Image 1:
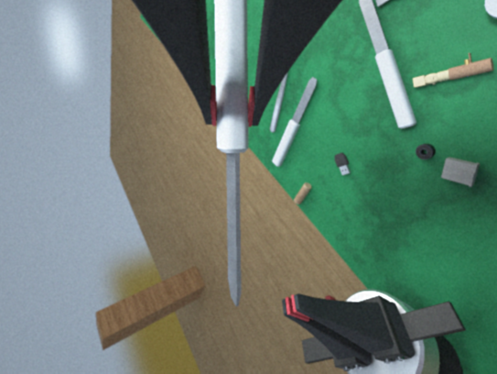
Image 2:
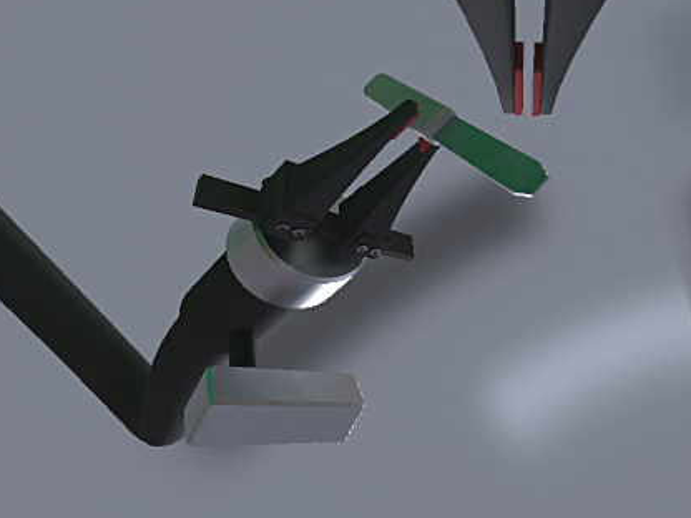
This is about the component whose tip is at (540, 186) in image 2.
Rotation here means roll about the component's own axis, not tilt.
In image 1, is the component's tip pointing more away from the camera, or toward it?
away
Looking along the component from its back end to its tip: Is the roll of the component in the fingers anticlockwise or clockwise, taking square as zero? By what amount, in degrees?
anticlockwise, 18°
